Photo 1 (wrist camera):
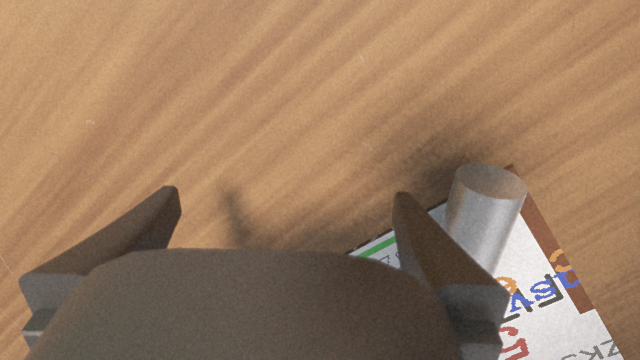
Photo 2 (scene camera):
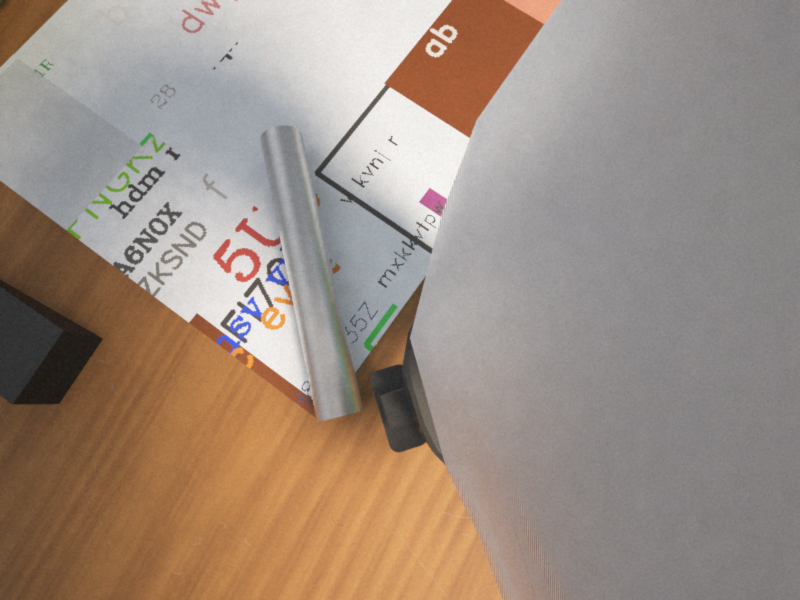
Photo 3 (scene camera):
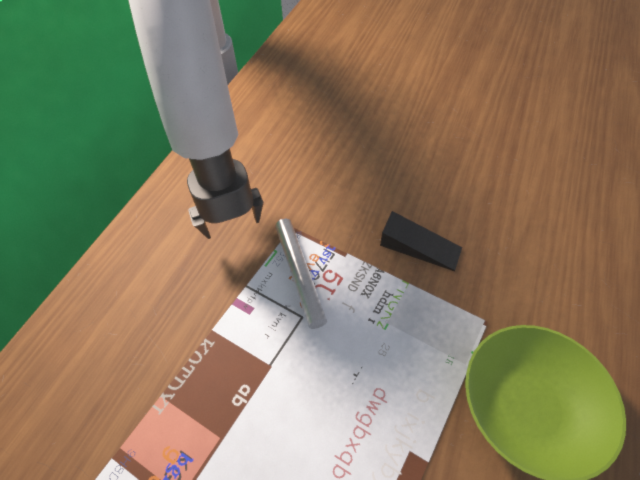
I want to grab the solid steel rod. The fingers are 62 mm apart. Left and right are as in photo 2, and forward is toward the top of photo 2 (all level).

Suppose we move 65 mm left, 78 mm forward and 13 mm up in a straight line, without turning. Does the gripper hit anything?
No
